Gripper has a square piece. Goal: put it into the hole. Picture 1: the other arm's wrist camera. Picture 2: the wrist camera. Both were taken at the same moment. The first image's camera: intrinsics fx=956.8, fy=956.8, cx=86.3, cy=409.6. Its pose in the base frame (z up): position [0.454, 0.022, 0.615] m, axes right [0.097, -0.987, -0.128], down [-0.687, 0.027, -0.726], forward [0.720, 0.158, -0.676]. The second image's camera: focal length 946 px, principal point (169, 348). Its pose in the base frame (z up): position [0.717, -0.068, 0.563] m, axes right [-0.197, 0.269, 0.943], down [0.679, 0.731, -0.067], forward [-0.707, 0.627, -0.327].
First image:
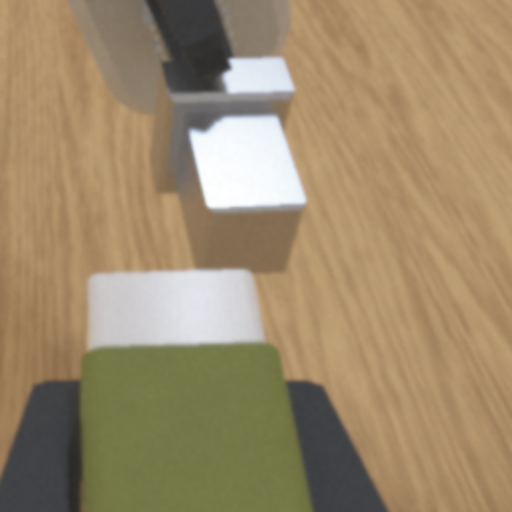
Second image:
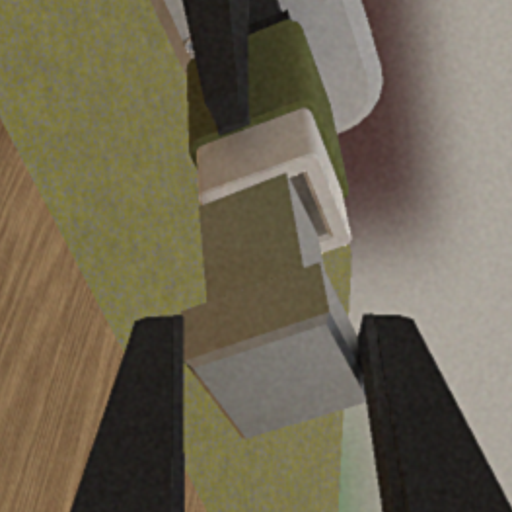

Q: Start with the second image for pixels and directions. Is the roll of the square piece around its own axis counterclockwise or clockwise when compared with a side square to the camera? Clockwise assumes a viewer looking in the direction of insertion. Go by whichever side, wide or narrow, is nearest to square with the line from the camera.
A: Counterclockwise

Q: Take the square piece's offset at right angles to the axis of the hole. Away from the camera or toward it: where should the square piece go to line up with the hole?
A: Away from it

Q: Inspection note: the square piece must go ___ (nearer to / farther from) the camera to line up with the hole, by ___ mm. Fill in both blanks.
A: Farther from, 14.8 mm

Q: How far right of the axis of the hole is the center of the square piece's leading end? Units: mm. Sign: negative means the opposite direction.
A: -3.1

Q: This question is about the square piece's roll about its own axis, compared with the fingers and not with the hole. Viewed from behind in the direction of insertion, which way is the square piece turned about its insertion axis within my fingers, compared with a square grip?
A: Anticlockwise

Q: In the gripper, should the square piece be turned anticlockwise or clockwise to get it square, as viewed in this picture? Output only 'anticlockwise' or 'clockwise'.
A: clockwise

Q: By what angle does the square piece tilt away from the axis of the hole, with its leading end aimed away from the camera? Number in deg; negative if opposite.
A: -3

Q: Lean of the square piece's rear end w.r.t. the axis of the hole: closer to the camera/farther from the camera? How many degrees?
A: Farther, 3°

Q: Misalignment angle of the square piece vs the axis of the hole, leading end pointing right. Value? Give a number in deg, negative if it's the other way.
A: -1

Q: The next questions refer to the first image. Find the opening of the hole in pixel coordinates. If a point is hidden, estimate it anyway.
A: (165, 325)

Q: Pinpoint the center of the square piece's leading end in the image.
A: (250, 244)

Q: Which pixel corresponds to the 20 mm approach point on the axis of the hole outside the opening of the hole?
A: (154, 234)

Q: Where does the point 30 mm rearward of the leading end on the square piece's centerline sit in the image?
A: (217, 127)

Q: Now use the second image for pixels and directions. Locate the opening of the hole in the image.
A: (276, 220)

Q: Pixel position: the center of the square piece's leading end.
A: (258, 218)

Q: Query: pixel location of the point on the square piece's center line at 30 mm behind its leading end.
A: (279, 355)

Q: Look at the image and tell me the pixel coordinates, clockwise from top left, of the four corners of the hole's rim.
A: (222, 203), (303, 175), (328, 236), (252, 261)

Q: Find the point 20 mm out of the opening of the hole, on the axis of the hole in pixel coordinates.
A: (286, 293)

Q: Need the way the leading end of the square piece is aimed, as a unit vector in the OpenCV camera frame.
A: [-0.04, -0.76, 0.64]

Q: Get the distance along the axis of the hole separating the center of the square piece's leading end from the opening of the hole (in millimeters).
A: 16.5 mm

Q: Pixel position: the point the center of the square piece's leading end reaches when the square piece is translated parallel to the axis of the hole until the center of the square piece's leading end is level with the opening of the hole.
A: (252, 159)

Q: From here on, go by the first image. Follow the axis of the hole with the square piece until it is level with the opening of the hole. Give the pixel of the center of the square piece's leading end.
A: (265, 319)

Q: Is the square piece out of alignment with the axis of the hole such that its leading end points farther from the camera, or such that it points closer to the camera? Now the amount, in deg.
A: Farther, 1°
